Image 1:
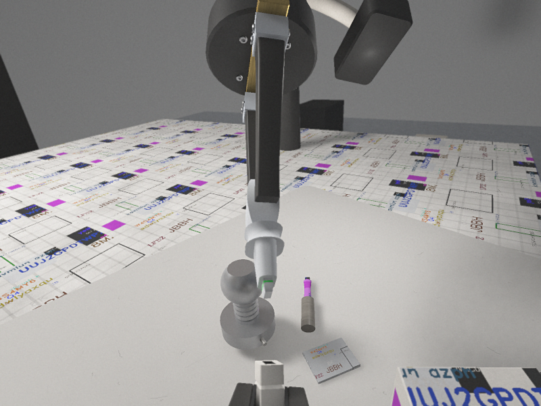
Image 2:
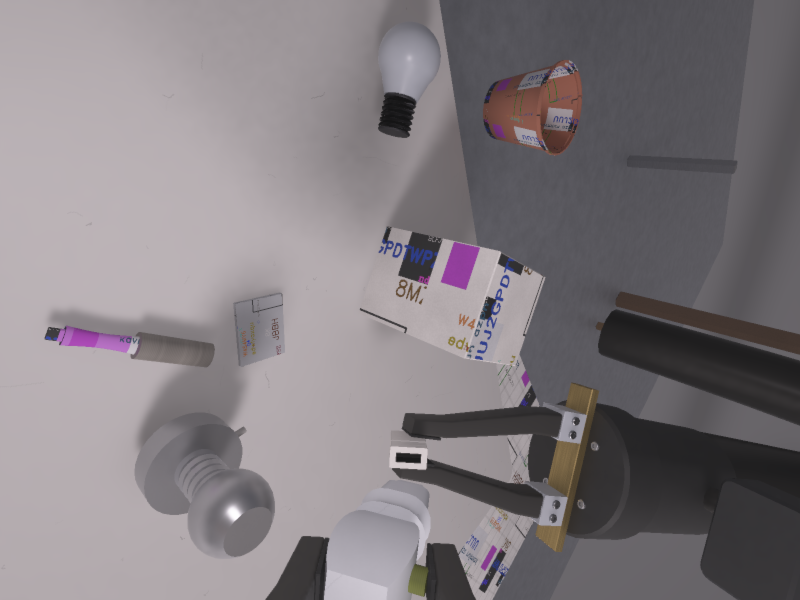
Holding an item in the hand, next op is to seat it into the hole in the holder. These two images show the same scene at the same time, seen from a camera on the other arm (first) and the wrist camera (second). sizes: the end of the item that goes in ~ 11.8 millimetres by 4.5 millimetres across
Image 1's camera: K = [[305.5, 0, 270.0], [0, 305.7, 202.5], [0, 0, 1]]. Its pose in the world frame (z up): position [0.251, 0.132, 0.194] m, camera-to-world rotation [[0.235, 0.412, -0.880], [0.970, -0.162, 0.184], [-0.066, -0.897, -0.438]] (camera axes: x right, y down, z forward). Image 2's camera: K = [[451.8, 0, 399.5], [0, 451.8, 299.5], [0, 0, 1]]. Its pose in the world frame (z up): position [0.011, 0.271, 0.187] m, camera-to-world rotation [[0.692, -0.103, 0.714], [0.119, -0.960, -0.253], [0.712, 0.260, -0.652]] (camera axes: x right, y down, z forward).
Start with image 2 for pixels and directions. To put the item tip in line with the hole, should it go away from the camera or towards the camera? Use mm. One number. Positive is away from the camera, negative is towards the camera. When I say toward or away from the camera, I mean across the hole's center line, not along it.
-0.1
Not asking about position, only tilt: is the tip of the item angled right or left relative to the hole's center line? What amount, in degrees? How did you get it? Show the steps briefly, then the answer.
Tip at (410, 486)
50 mm back along its center line: (373, 561)
If it were straight, that would be at (416, 563)
The difference has a component of 43.0 px left
At about 3.32 px/mm, that's 43.0 / 3.32 = 13.0 mm
Its rear end leans asin(13.0 / 50) = 15° that way, so its tip points right
Final answer: 15 degrees right
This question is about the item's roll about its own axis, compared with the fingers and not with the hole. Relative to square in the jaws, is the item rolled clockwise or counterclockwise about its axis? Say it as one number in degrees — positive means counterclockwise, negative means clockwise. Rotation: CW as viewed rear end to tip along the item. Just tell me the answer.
-3
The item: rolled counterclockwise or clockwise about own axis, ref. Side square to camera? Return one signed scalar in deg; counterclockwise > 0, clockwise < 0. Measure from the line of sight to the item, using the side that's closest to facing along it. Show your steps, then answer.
Across its tip, its midline runs from (399, 483) to (421, 489)
Square to the camera, that would run from (400, 480) to (420, 492)
So it's rolled about 18° counterclockwise
Final answer: 18
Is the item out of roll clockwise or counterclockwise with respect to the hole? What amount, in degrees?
3 degrees clockwise
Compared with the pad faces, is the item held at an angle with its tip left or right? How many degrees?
15 degrees right
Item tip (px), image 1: (267, 295)
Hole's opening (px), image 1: (268, 362)
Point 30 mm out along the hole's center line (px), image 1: (268, 293)
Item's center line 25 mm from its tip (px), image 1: (264, 249)
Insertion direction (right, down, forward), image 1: [0.01, 0.93, -0.37]
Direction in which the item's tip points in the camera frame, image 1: [0.08, 0.80, -0.59]
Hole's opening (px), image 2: (408, 458)
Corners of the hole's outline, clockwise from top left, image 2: (396, 452), (421, 453), (420, 463), (395, 462)
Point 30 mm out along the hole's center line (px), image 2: (410, 487)
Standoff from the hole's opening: 29.1 mm
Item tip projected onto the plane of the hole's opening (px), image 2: (408, 458)
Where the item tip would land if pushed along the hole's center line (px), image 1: (268, 362)
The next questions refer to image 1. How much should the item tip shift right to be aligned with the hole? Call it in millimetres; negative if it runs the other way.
0.1
